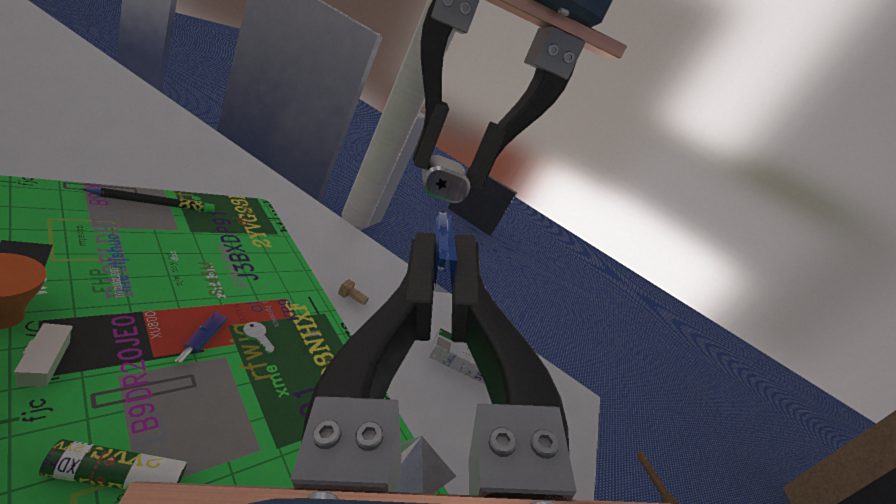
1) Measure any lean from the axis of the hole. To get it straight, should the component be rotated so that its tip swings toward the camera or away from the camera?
Toward the camera
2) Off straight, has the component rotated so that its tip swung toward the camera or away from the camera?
Away from the camera
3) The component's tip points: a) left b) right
b
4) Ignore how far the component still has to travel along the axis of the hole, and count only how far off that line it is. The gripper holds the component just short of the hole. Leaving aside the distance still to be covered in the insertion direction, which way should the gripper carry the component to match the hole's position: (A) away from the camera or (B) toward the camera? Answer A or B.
B
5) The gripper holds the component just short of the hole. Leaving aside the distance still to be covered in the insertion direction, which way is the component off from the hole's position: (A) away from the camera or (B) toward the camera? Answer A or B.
A
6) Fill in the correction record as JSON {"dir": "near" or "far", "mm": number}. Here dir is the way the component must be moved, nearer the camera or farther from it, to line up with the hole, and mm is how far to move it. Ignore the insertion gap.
{"dir": "near", "mm": 3}
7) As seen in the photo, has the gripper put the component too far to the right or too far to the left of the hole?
It has put it too far to the left.
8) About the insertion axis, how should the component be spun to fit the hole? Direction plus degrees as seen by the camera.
CW 13°
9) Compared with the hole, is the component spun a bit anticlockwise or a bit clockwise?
anticlockwise
